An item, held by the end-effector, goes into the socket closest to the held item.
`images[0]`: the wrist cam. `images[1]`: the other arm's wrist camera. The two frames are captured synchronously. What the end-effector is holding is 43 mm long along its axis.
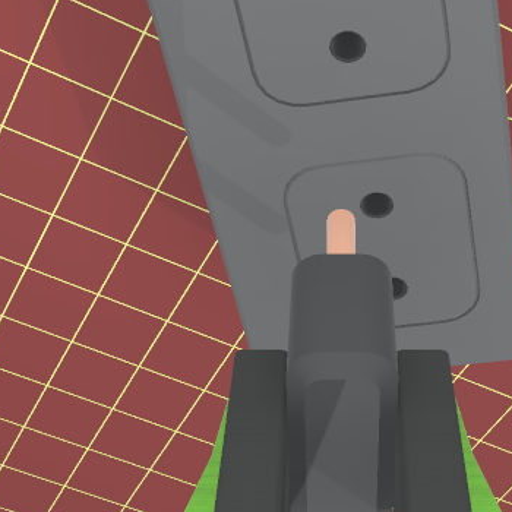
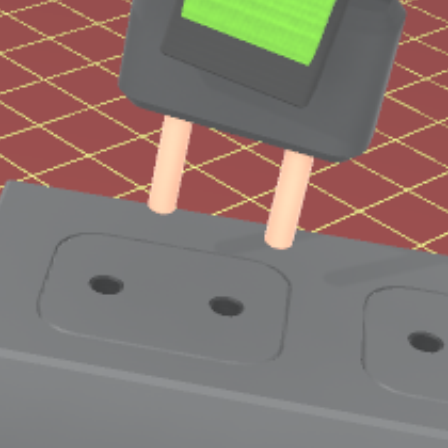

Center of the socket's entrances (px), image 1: [384, 248]
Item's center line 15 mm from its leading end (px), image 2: [237, 142]
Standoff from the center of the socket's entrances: 10.2 mm
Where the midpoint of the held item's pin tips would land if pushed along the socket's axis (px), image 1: [341, 225]
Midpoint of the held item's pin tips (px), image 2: [218, 225]
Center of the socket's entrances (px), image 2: [166, 295]
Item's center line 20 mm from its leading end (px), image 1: [341, 351]
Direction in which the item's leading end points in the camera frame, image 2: [-0.12, 0.80, 0.59]
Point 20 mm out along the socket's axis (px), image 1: [387, 330]

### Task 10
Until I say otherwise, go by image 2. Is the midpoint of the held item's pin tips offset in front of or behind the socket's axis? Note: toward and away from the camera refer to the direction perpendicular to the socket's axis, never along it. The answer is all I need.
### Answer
Behind

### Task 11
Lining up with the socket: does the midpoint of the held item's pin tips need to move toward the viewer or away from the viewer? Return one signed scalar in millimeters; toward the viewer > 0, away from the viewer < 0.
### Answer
6.3
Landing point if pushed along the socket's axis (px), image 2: [209, 280]

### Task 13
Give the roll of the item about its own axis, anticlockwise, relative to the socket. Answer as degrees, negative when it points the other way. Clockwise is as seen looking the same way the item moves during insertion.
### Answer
-9

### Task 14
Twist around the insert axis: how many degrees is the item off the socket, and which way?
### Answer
9°, clockwise

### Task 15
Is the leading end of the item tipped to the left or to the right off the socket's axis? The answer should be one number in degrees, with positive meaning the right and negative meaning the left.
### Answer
-2
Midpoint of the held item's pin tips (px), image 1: [340, 265]

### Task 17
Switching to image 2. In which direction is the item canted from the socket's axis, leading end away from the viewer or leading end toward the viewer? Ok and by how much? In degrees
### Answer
1° away
